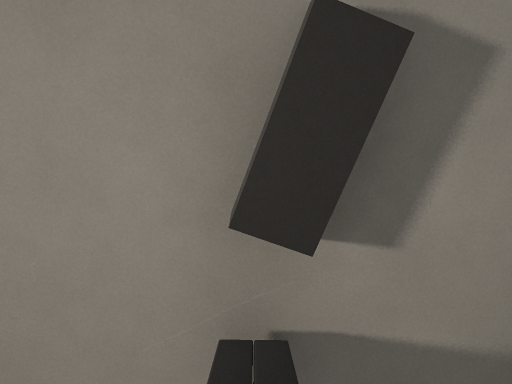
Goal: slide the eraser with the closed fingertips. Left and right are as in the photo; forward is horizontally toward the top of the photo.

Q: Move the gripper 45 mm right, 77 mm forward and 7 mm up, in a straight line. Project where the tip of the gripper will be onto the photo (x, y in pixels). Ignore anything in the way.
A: [473, 88]

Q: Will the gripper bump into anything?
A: Yes
